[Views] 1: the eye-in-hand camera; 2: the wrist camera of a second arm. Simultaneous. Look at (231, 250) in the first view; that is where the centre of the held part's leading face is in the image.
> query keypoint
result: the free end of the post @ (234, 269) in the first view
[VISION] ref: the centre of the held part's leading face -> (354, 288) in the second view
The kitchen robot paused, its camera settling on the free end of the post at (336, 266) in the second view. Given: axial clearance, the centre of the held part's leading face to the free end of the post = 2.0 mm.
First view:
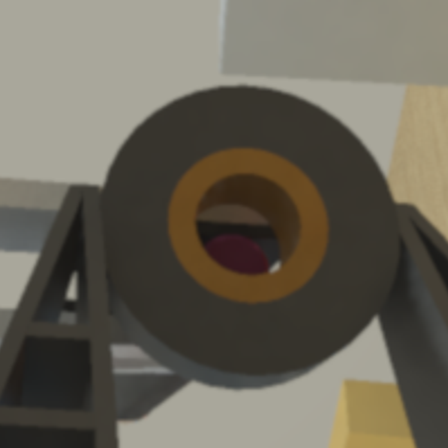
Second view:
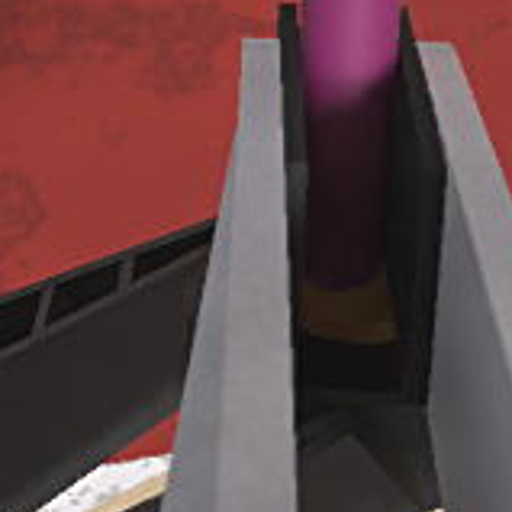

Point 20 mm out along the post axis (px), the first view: (270, 230)
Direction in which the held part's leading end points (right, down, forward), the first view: [0.04, 0.37, 0.93]
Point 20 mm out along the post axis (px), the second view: (328, 425)
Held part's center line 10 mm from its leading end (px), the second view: (351, 373)
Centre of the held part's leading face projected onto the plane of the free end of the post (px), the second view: (355, 271)
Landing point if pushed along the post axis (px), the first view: (228, 254)
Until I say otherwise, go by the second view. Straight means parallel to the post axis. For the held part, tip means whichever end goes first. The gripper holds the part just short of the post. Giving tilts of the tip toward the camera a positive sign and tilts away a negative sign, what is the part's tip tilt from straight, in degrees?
-3.1°
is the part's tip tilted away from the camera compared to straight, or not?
yes
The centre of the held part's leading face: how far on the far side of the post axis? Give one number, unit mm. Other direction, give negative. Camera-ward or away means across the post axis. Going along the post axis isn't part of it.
-1
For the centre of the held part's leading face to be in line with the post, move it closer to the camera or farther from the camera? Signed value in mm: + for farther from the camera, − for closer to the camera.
+1
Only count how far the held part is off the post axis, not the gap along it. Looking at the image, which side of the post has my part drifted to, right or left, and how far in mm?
Right, 2 mm
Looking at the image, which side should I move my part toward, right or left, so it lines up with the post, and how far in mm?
Left, 2 mm
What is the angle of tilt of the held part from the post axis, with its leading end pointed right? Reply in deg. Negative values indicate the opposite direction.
-0.8
